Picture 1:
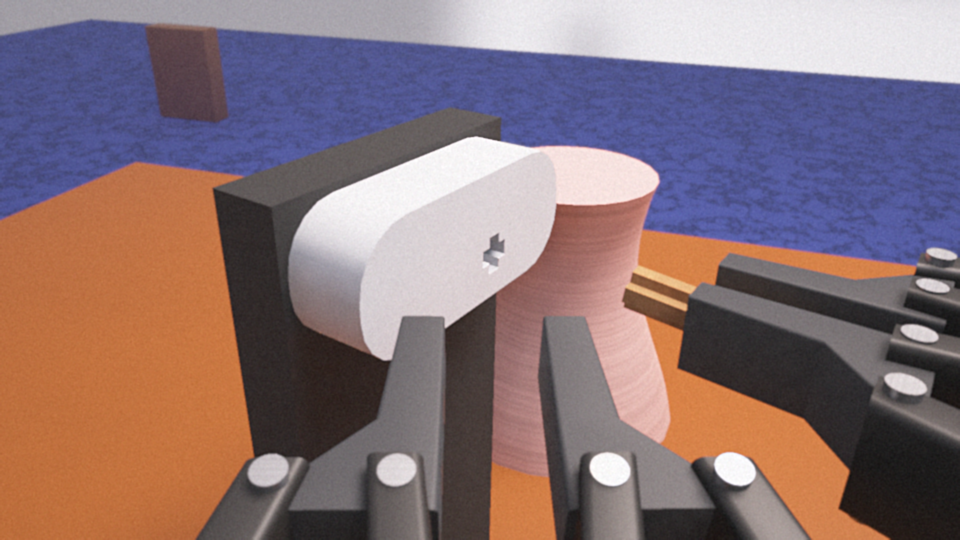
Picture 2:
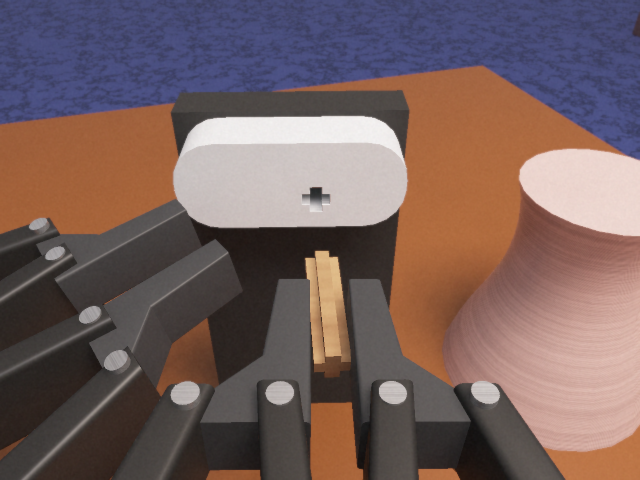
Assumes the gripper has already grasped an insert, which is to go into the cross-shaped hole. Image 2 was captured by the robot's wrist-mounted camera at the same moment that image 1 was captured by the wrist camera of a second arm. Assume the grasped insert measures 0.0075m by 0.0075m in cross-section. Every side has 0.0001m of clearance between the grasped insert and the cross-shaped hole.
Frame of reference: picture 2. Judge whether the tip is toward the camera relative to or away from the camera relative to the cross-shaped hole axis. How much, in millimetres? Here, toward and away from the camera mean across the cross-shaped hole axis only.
toward, 1.0 mm
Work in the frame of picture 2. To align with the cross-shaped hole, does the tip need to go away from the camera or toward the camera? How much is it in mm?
away, 1.0 mm
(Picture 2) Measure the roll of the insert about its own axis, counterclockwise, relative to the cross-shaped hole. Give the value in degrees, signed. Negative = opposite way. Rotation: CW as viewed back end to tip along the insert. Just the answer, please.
-1
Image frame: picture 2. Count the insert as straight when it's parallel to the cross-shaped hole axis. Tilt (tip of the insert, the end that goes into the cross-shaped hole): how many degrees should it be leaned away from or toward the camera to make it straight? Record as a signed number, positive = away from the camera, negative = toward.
7°
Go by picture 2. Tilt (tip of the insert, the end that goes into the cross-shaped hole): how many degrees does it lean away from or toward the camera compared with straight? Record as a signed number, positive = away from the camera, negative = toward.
-7°
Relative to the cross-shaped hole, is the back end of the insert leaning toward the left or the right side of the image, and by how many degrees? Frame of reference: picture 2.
Toward the right side, 3 degrees
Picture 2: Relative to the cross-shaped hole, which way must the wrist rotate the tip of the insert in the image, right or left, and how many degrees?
Right, 3 degrees
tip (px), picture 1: x=630, y=286
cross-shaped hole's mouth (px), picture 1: x=494, y=253
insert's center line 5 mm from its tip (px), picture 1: x=656, y=296
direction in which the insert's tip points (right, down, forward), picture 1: [-0.85, -0.35, 0.40]
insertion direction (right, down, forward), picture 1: [-0.83, -0.26, 0.50]
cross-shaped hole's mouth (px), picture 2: x=315, y=199
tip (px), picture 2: x=321, y=262
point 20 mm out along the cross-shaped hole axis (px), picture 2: x=316, y=242
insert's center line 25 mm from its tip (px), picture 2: x=331, y=350
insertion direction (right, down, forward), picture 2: [-0.02, -0.60, 0.80]
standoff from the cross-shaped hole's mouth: 28.9 mm
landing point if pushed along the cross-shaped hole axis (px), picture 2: x=319, y=196
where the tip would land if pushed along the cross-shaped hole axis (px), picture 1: x=496, y=246
